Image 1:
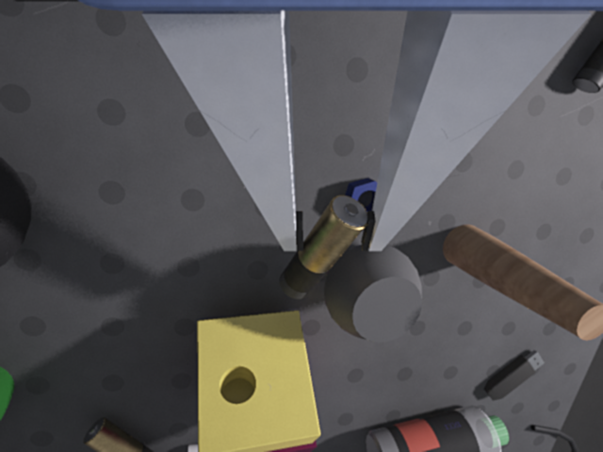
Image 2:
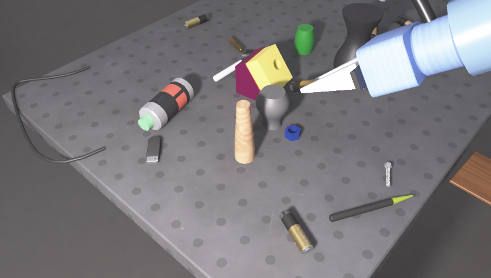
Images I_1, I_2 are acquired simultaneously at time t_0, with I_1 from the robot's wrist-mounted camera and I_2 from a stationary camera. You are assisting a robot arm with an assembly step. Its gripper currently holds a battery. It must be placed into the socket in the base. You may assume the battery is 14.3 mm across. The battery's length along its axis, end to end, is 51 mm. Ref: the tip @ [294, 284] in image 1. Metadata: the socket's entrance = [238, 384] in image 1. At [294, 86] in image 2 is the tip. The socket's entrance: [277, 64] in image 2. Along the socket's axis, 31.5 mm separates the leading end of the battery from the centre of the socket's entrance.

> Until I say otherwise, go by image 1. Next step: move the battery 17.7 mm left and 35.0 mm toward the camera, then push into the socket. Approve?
Not yet. Tilt the battery's back end 15° left and 4° toward the camera, pivoting on its tip. Then make that move, and slide it straight in.
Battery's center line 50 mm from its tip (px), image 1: [350, 211]
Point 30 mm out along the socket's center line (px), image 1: [237, 362]
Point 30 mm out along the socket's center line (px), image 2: [293, 59]
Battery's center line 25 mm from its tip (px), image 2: [305, 85]
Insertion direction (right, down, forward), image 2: [-0.67, 0.10, 0.74]
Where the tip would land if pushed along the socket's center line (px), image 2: [277, 91]
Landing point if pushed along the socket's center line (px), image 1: [287, 314]
